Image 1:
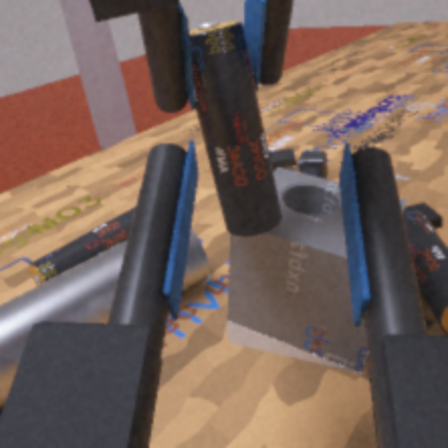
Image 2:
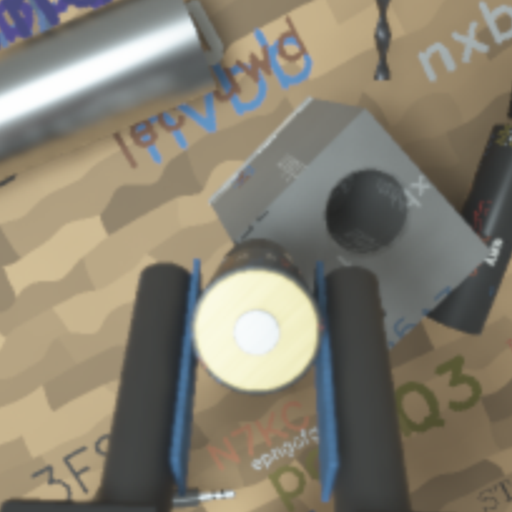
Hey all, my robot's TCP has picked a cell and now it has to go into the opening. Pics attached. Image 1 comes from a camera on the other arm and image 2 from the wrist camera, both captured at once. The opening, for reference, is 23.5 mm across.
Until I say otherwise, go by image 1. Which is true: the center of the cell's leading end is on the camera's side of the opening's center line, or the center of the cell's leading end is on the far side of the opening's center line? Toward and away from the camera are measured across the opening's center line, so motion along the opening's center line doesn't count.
Camera's side

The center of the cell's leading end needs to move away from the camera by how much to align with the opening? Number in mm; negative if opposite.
27.8

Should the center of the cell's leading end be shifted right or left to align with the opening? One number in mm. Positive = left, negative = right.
-20.9

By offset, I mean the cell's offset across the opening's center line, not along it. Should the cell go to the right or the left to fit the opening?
It should go to the right.

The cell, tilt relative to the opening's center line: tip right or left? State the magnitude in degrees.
Right, 15°

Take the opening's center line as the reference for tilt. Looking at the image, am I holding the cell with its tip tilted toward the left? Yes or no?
No

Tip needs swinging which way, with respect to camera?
Away from the camera.

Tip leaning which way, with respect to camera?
Toward the camera.
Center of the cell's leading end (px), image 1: (254, 222)
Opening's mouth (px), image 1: (310, 197)
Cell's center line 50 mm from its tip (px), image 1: (223, 89)
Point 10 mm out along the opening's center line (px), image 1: (313, 176)
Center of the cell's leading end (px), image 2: (257, 277)
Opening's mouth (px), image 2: (368, 213)
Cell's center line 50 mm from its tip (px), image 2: (257, 309)
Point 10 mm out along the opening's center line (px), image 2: (381, 221)
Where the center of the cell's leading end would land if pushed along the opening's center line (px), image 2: (254, 272)
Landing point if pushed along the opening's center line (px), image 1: (253, 232)

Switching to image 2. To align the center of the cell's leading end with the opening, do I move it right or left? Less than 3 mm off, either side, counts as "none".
Right
